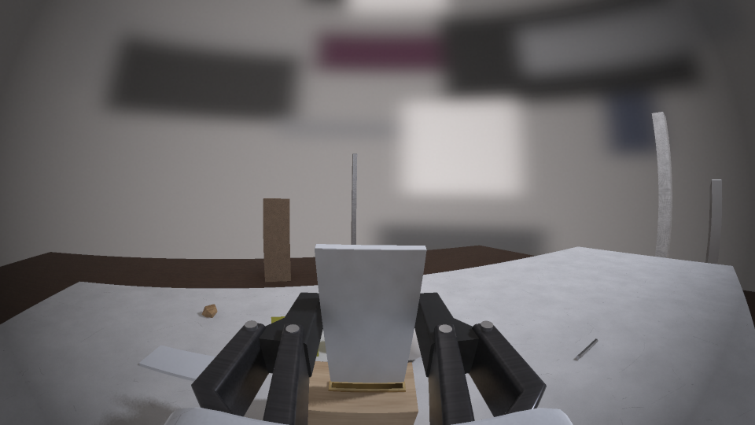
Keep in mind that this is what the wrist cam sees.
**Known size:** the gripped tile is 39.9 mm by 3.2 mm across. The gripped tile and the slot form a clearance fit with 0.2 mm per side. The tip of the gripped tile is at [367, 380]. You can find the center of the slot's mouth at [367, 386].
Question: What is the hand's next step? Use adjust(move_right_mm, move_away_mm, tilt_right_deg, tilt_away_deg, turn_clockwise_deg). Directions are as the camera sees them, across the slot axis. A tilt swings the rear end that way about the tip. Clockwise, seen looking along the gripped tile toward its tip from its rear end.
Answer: adjust(0.0, -0.1, 0, 0, 0)

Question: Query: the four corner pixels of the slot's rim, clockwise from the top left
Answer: [331, 382], [402, 383], [402, 388], [331, 387]

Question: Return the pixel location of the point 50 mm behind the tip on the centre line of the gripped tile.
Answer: [368, 320]

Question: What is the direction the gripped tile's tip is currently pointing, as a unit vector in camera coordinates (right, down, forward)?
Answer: [-0.02, 0.92, 0.39]

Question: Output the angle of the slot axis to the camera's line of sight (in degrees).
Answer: 30°

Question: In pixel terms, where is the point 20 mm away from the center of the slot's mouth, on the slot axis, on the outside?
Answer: [367, 367]

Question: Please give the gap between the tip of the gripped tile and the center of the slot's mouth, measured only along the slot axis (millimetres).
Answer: 6.5 mm

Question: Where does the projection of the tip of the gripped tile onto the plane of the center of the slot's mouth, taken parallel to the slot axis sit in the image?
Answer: [367, 386]

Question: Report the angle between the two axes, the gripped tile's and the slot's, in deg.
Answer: 0°
